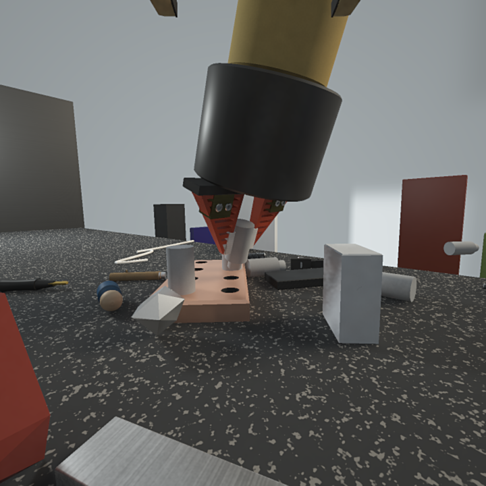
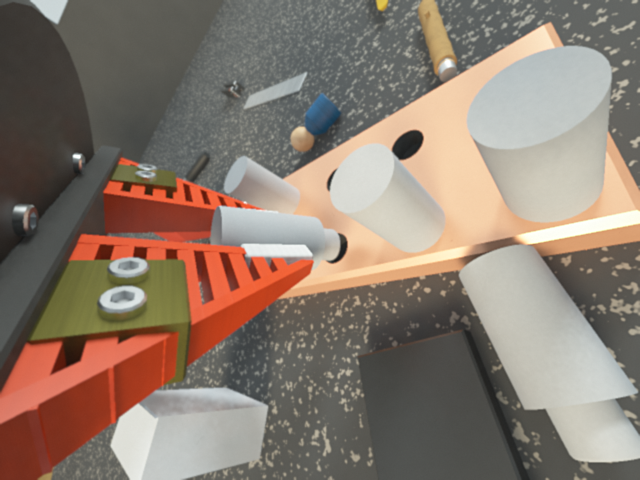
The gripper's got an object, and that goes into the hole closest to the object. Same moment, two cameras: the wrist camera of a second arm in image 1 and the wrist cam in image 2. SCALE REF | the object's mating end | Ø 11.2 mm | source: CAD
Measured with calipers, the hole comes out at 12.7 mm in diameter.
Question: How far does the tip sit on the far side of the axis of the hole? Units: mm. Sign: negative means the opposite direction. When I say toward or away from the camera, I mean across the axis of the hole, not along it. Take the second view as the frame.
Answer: -5.4
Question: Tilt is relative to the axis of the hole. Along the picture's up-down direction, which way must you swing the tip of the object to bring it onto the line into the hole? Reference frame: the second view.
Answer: Downward
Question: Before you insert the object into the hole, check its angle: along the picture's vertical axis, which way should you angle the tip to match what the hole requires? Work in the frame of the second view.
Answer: Down
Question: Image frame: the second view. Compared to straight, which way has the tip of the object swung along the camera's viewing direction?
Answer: Toward the camera
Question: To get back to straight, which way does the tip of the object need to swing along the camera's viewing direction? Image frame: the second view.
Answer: Away from the camera
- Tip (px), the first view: (234, 267)
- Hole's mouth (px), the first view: (231, 277)
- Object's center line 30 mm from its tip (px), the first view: (240, 234)
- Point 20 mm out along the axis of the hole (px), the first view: (230, 253)
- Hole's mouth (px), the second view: (335, 248)
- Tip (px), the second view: (331, 244)
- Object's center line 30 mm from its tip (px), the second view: (248, 239)
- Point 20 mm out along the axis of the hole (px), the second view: (298, 230)
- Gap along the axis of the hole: 7.8 mm
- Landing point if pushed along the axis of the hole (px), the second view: (344, 251)
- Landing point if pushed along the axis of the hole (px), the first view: (234, 276)
